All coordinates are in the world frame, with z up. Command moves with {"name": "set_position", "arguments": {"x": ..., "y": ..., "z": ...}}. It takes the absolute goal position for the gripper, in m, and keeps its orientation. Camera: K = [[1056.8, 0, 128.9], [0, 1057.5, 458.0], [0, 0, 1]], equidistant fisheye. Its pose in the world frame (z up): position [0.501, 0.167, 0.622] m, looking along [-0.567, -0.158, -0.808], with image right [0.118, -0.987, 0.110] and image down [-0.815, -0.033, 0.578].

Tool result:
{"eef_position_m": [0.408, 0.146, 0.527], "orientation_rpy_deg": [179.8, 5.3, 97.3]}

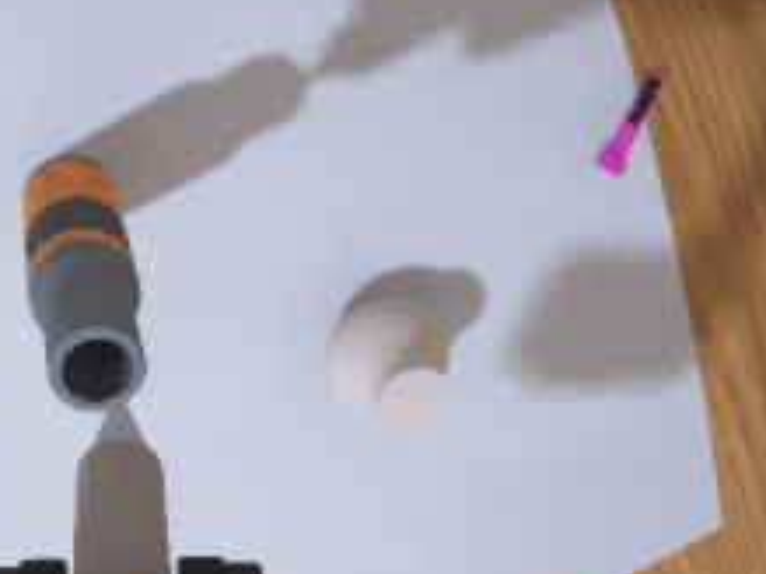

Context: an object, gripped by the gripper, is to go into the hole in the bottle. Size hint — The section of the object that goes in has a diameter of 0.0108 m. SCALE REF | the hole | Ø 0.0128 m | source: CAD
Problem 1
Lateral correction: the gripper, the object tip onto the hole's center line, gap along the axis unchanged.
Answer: {"name": "set_position", "arguments": {"x": 0.408, "y": 0.149, "z": 0.527}}
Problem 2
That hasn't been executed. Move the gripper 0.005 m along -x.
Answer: {"name": "set_position", "arguments": {"x": 0.403, "y": 0.146, "z": 0.527}}
